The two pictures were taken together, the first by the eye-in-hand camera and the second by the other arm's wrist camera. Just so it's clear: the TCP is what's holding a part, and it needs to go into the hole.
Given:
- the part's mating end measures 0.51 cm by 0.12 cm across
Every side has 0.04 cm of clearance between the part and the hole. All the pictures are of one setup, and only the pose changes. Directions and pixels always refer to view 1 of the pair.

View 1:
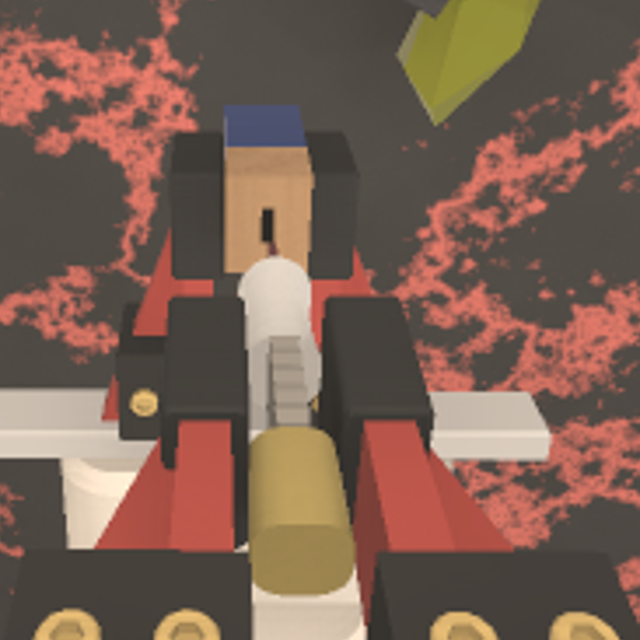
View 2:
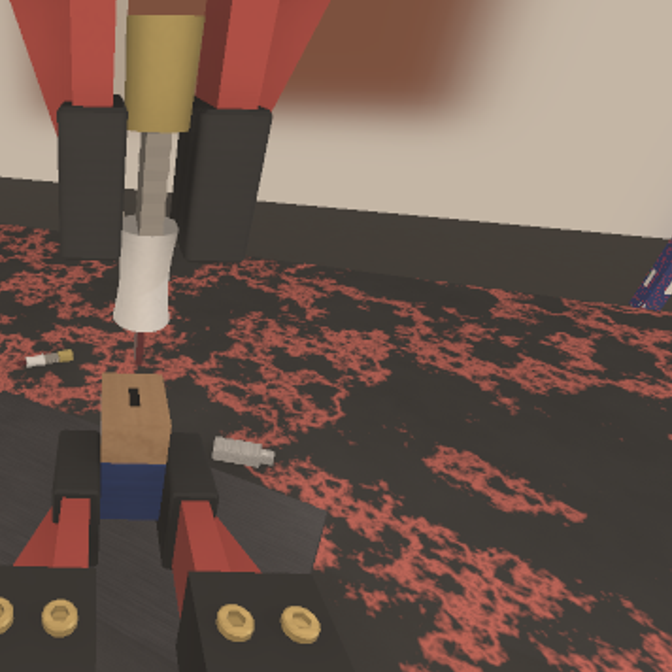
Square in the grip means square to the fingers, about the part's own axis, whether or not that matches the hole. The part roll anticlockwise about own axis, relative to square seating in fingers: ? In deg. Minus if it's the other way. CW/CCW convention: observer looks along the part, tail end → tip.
0
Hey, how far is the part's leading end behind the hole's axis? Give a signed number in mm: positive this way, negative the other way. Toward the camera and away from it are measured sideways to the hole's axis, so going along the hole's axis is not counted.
0.0
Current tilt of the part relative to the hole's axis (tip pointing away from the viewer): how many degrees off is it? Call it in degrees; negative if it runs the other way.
0
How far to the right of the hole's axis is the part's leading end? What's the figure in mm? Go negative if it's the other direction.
0.0
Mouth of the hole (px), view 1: [267, 225]
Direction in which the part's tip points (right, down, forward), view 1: [0.01, -0.49, 0.87]
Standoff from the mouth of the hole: 8.3 mm

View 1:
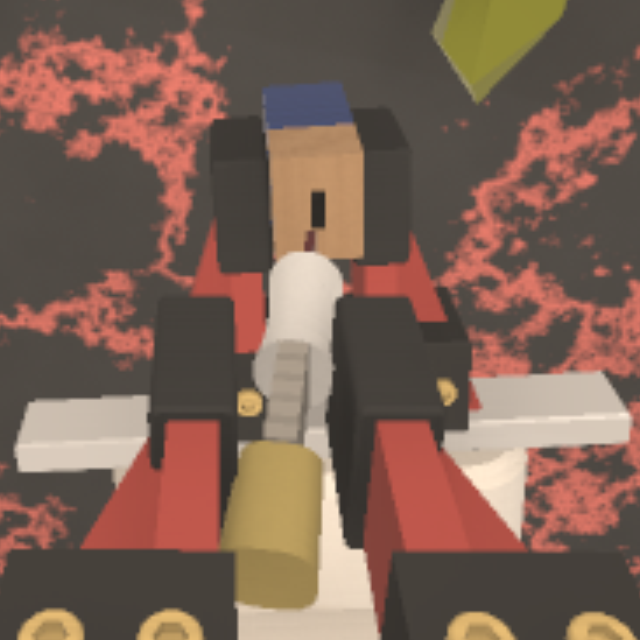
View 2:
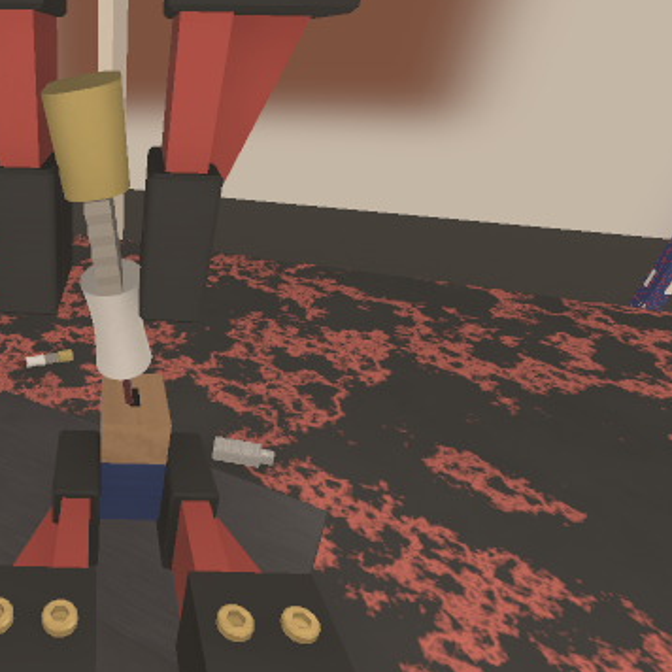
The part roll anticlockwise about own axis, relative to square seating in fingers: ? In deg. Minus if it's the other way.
+3
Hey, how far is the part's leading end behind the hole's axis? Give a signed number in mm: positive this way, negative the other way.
+3.1
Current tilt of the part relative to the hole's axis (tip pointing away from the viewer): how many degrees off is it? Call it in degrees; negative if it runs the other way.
-5
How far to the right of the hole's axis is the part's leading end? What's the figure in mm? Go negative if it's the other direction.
-1.7
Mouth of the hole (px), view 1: [318, 209]
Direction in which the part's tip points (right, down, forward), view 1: [0.18, -0.58, 0.79]
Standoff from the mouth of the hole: 3.1 mm

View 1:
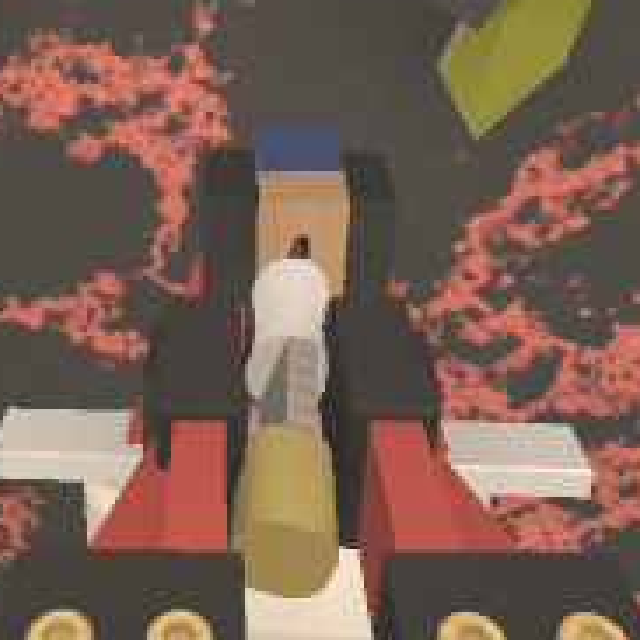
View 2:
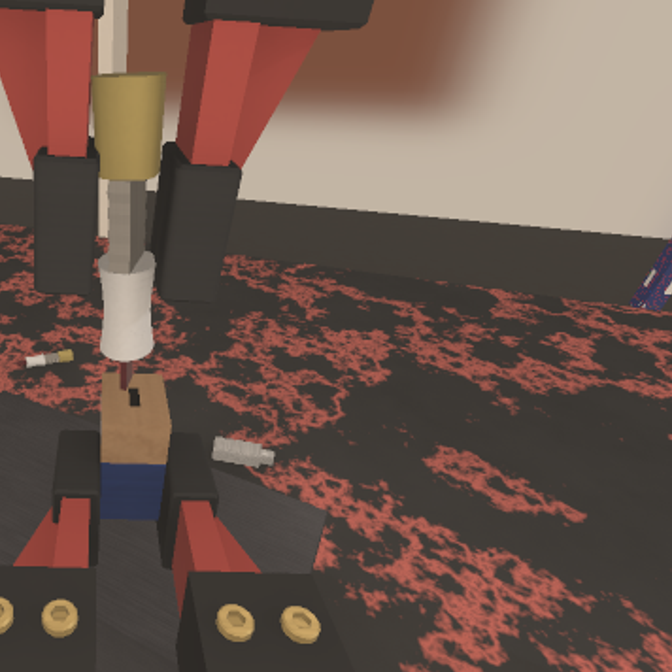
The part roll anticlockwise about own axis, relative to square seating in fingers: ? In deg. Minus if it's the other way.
-17
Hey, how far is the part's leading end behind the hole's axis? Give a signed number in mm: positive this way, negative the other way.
-1.1
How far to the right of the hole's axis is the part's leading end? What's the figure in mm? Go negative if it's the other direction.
-1.4
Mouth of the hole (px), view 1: [301, 254]
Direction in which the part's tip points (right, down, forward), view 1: [0.10, -0.49, 0.87]
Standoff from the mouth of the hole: 2.5 mm

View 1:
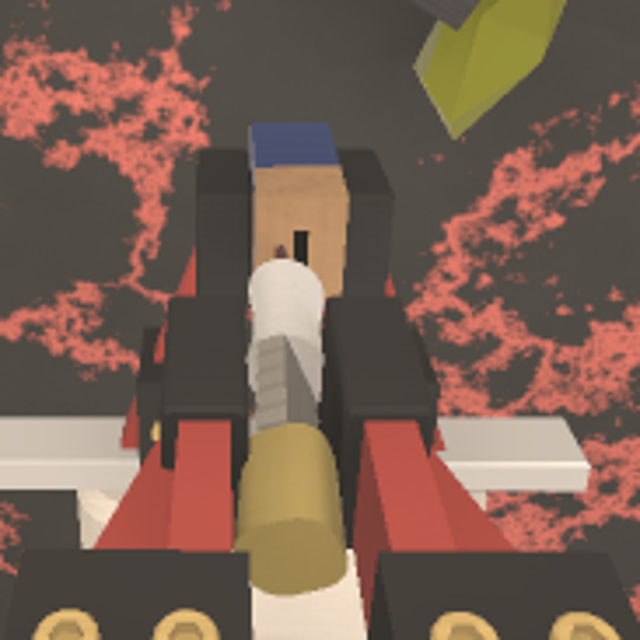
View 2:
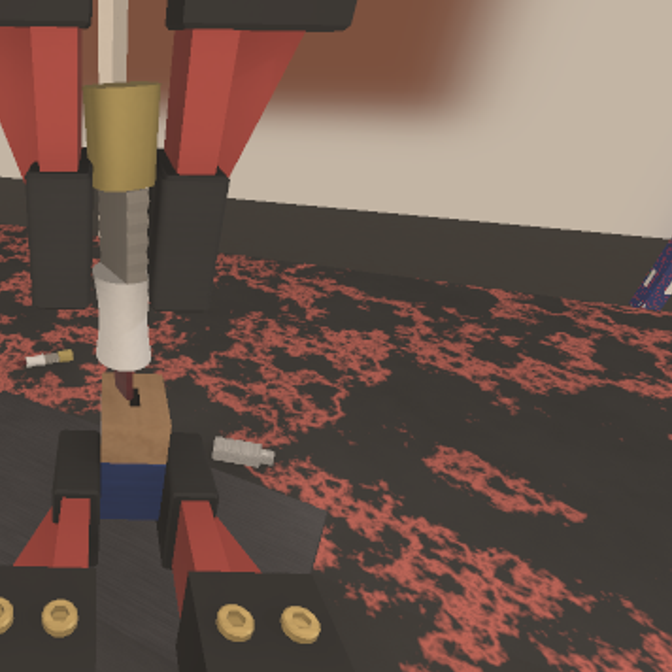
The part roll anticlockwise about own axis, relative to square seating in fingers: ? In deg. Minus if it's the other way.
+23
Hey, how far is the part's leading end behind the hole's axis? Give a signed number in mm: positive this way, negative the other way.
+0.3
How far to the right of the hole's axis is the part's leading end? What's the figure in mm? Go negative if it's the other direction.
-2.1
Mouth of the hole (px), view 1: [300, 250]
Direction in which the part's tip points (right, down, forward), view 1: [0.07, -0.48, 0.88]
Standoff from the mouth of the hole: 1.5 mm
